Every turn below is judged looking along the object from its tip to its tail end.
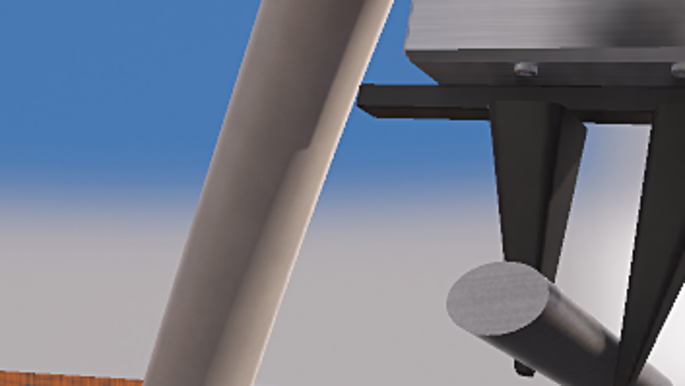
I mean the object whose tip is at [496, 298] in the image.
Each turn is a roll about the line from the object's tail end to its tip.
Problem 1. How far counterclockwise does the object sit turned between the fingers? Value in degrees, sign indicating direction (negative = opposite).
+12
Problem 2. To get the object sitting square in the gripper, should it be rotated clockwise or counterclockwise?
clockwise
